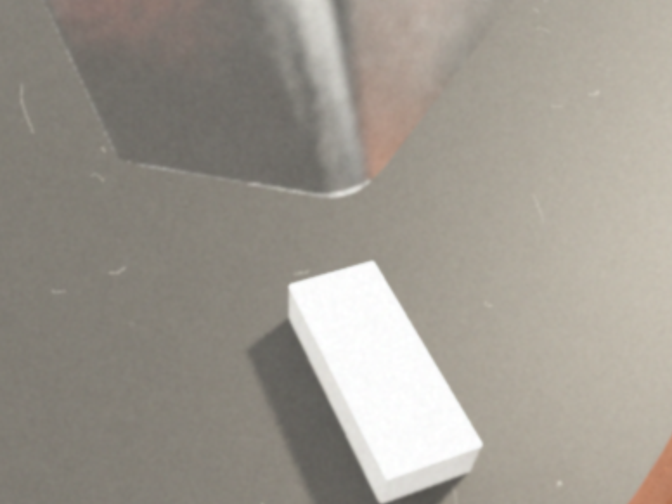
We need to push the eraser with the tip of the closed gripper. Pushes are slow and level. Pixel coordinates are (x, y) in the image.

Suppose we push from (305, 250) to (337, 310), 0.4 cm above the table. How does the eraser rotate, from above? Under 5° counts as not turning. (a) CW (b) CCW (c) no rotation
c

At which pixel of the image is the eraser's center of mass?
(376, 375)

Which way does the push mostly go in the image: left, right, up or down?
down
